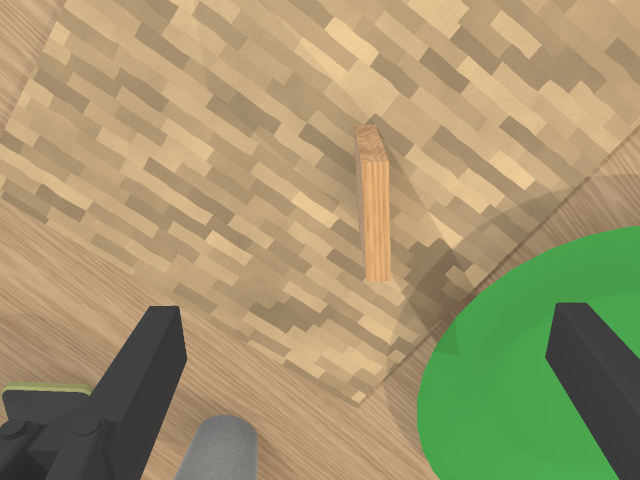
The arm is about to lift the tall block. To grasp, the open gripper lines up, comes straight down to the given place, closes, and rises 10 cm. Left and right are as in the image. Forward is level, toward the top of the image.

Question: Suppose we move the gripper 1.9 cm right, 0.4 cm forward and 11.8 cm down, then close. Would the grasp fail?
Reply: No.

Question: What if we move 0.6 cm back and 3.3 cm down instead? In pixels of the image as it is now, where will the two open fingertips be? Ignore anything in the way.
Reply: [208, 293] and [511, 290]

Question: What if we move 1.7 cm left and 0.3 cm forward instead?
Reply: [124, 325] and [492, 322]
